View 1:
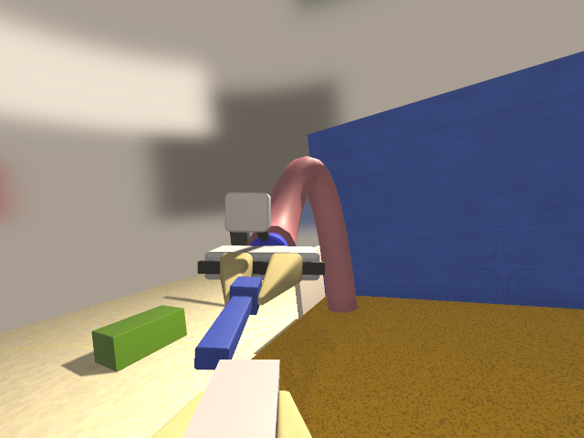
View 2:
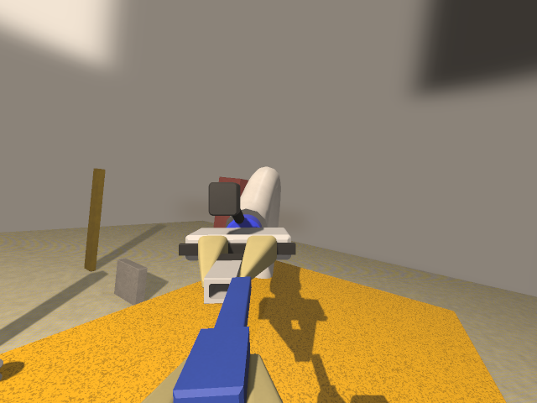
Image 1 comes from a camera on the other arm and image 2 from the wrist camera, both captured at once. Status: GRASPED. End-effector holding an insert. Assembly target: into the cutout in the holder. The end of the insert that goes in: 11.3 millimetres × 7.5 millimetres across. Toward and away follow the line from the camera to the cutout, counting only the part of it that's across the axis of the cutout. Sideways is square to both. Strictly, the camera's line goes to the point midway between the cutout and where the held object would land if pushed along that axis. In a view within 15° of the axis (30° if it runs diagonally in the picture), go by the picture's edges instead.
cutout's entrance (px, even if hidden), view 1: (249, 382)
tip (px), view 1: (211, 359)
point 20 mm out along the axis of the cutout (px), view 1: (257, 349)
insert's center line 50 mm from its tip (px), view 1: (240, 305)
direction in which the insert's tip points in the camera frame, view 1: [0.01, 0.01, -1.00]
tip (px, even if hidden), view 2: (241, 283)
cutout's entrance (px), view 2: (219, 291)
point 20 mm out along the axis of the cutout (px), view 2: (212, 307)
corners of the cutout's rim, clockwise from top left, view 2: (208, 283), (230, 283), (230, 298), (208, 298)
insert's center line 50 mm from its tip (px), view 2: (229, 336)
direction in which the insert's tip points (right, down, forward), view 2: [-0.03, -0.03, 1.00]
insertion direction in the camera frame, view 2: [-0.03, -0.02, 1.00]
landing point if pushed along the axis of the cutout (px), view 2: (242, 281)
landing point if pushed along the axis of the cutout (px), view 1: (208, 364)
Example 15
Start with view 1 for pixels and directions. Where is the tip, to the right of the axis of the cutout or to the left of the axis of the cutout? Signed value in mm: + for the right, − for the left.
-14.4
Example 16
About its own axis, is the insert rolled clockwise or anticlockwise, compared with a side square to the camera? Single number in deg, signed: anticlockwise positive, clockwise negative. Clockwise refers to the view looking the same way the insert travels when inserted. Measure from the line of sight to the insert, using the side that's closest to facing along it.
-26
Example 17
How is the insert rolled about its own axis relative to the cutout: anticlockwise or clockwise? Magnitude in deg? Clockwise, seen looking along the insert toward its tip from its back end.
anticlockwise, 2°
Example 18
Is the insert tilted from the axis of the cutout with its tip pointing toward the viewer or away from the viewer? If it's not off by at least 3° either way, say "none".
none
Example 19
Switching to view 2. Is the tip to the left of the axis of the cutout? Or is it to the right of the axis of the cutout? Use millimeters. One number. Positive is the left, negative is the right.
-10.7
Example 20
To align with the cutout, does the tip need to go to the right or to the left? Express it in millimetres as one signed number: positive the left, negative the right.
10.7
